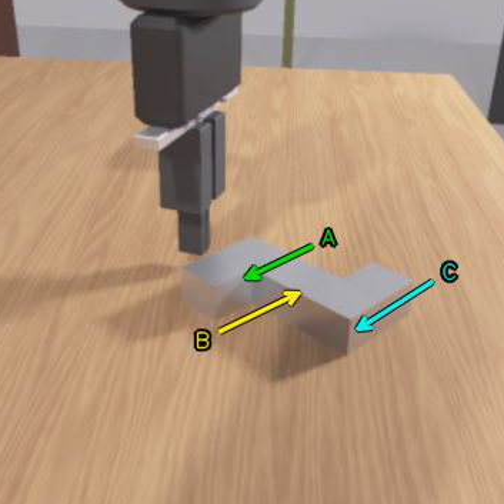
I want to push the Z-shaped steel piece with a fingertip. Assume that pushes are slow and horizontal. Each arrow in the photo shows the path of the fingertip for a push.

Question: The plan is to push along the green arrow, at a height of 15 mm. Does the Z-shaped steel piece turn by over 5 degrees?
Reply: Yes
